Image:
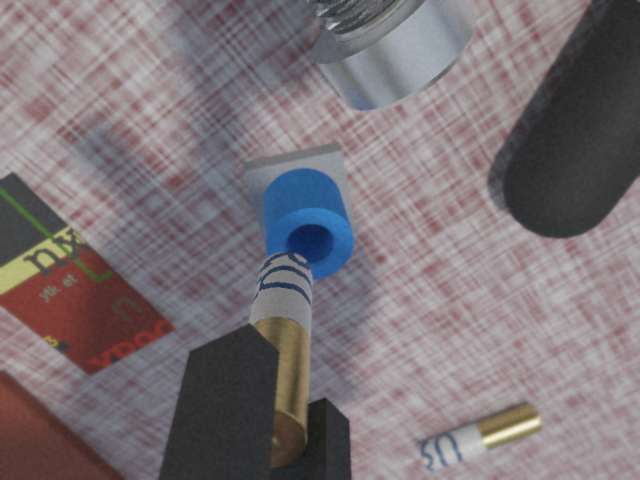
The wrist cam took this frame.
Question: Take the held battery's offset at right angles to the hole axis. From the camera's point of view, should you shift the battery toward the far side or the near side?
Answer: The far side
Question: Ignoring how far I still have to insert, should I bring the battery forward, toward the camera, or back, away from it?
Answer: I should bring it back.
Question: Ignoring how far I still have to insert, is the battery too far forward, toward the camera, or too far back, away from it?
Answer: It's too far forward.
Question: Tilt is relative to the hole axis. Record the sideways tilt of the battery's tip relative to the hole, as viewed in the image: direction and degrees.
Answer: Right, 6.2°
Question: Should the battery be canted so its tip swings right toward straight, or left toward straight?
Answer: Left
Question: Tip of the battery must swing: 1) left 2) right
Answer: 1
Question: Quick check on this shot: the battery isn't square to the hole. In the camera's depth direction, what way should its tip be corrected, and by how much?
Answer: Toward the camera, 9.6°
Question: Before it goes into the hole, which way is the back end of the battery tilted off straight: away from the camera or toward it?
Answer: The back end is tilted 9.6° toward the camera.
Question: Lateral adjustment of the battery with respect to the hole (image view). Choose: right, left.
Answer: Right
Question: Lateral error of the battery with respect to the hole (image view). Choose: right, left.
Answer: Left
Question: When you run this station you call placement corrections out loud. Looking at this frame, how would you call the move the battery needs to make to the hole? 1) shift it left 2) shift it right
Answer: 2
